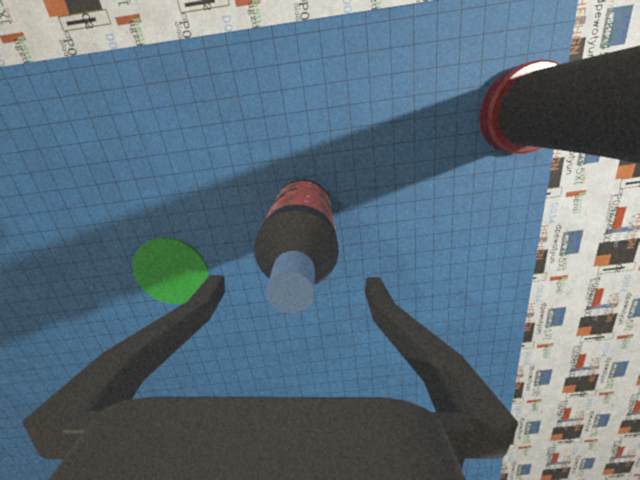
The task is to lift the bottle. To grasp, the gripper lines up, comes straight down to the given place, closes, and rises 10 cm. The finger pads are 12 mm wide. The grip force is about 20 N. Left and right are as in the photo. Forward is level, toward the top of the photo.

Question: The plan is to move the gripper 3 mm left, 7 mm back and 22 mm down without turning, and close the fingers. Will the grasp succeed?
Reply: Yes

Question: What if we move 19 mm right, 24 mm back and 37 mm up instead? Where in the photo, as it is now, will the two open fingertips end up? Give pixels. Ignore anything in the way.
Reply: [248, 367] and [413, 368]

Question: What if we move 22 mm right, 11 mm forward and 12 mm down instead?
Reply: [265, 257] and [400, 259]

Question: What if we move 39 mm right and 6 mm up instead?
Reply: [292, 289] and [436, 291]

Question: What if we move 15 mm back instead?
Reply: [227, 306] and [363, 308]

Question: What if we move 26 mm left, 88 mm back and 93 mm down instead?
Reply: [237, 314] and [318, 315]

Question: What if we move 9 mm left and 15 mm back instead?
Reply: [213, 306] and [349, 307]

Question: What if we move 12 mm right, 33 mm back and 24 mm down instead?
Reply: [259, 308] and [375, 309]

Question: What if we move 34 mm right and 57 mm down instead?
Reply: [292, 245] and [397, 246]
